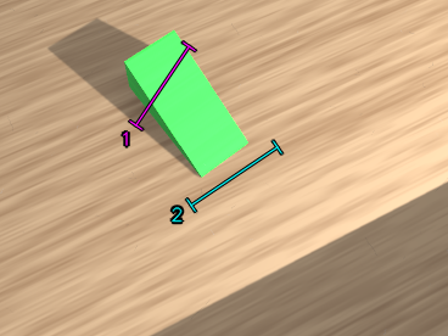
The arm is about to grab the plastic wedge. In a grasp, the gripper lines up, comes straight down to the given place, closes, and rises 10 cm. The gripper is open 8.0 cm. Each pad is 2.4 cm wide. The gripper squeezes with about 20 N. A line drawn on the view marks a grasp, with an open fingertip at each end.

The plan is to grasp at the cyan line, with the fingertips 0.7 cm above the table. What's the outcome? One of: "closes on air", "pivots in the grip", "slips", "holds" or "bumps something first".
closes on air
